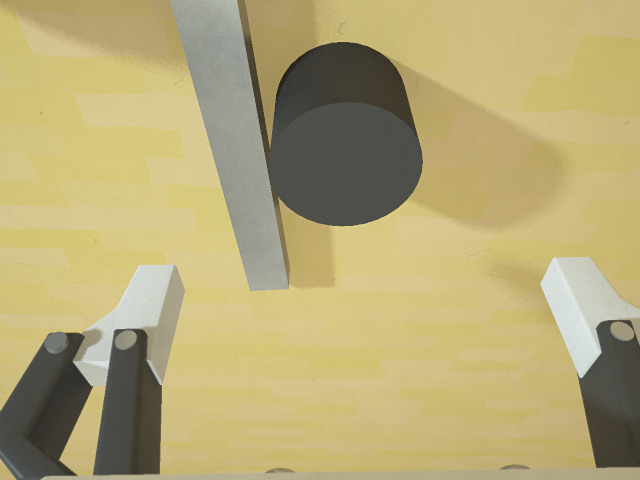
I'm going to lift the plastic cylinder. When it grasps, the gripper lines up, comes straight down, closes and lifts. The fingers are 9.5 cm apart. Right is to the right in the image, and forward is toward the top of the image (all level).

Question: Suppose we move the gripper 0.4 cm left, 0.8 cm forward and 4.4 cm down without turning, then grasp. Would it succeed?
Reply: Yes
